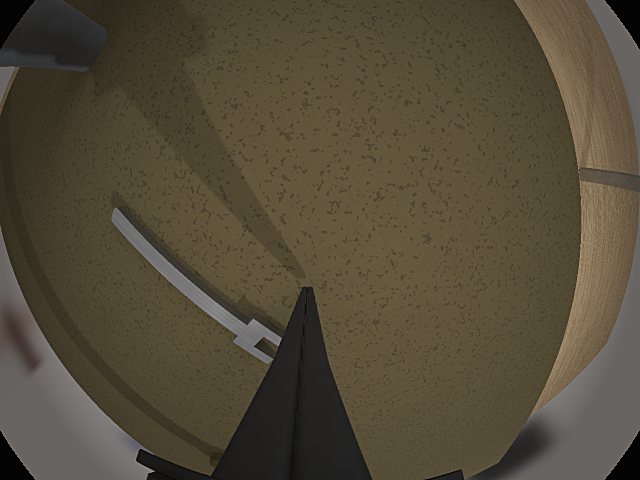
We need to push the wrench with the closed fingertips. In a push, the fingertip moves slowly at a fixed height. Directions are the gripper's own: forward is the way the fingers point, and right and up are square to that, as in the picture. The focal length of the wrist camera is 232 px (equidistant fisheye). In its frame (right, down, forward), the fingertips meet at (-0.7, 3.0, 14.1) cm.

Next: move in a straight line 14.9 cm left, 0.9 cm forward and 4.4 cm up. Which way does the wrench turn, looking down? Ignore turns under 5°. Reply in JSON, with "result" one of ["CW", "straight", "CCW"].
{"result": "CCW"}
